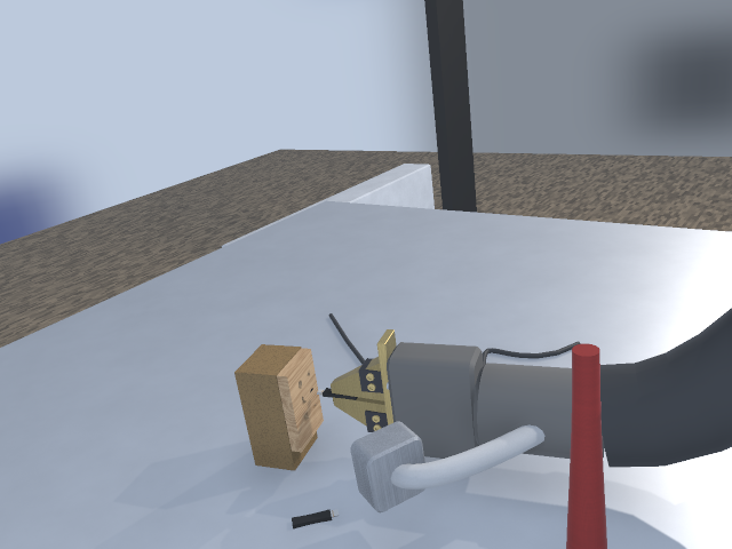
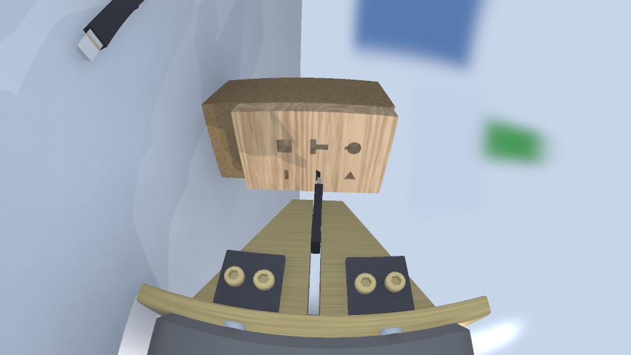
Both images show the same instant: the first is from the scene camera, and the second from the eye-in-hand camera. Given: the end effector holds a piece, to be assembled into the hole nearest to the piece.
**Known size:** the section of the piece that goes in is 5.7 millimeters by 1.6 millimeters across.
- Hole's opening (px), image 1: (311, 389)
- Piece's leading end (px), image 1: (318, 391)
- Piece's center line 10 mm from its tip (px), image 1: (330, 392)
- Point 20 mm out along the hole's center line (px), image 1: (336, 392)
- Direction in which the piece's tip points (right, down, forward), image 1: [-0.93, -0.04, 0.36]
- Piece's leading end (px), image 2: (319, 182)
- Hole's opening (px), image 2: (318, 175)
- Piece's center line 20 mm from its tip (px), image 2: (316, 221)
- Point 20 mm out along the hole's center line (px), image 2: (316, 211)
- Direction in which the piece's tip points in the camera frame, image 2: [0.05, -0.66, 0.75]
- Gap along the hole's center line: 6 mm
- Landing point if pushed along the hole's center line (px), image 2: (319, 171)
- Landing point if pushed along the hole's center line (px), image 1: (310, 390)

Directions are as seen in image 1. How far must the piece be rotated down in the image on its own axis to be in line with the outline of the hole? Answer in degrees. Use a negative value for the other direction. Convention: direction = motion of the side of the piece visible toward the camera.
0

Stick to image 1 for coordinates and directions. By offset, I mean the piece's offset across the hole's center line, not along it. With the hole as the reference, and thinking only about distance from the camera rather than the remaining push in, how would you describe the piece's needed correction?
Further from the camera

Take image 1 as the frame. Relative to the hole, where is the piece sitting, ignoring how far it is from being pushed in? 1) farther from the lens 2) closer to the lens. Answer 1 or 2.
2

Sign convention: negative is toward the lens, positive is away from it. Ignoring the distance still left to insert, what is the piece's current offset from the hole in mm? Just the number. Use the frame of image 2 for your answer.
-2

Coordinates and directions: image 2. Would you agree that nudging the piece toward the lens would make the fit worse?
Yes
